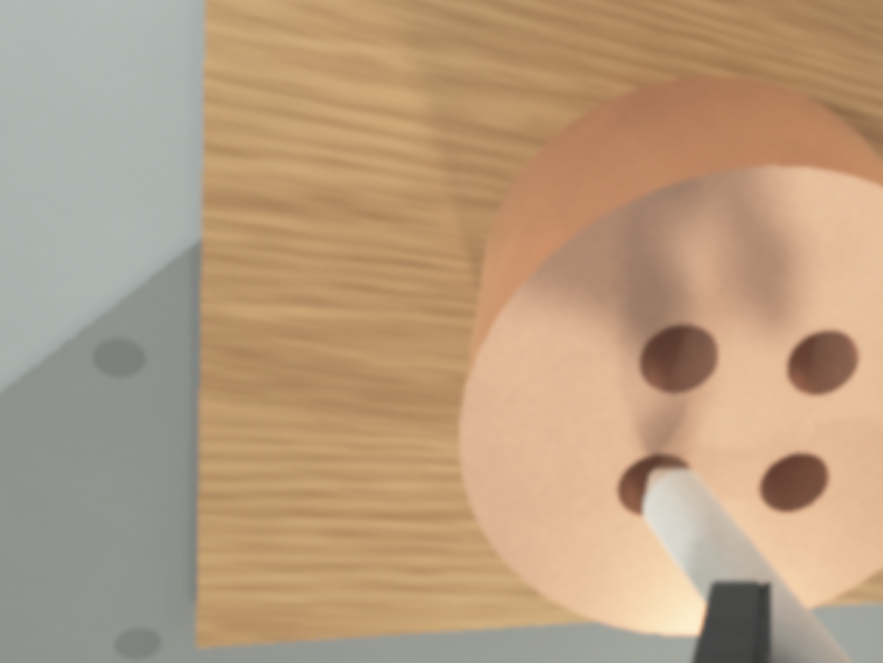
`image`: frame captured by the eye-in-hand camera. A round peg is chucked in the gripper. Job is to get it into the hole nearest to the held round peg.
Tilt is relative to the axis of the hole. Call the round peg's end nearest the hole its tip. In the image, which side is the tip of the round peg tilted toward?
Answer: Left

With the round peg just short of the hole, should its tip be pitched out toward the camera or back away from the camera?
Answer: Back away from the camera

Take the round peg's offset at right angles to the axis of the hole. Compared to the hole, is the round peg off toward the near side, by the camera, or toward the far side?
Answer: Toward the near side, 2.9 mm.

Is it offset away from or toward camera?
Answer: Toward
